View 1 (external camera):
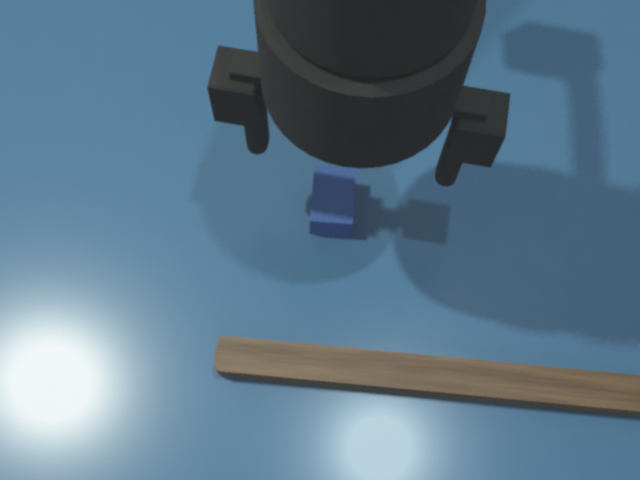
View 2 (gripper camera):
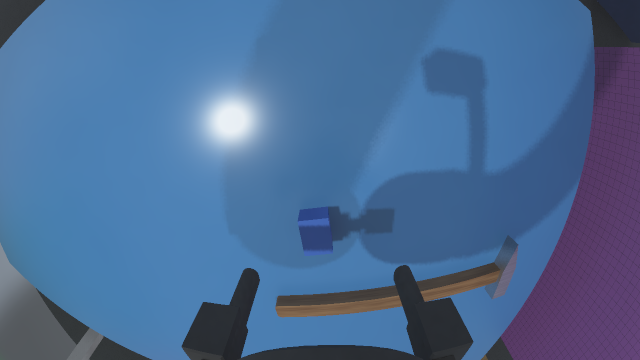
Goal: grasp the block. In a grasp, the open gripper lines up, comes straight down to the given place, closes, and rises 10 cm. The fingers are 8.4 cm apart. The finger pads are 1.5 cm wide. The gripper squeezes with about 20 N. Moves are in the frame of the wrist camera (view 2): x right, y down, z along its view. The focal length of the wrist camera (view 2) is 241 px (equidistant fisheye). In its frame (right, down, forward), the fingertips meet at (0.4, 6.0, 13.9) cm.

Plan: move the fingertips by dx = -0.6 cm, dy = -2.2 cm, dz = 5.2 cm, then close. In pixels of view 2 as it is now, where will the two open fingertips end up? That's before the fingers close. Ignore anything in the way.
(265, 227) and (368, 226)

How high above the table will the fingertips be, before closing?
1.1 cm

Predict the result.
It's held firmly, and lifts cleanly.

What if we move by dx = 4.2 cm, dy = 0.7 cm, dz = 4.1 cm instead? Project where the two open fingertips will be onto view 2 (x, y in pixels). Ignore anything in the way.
(324, 266) and (426, 259)

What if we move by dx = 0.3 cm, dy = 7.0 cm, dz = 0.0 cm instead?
(271, 358) and (387, 356)
